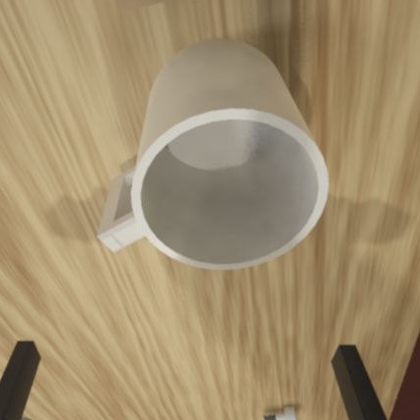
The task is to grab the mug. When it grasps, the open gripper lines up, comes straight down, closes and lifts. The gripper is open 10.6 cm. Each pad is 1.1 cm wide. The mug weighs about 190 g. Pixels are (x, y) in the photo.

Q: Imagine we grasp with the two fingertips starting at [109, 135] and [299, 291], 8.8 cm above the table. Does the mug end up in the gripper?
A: No.
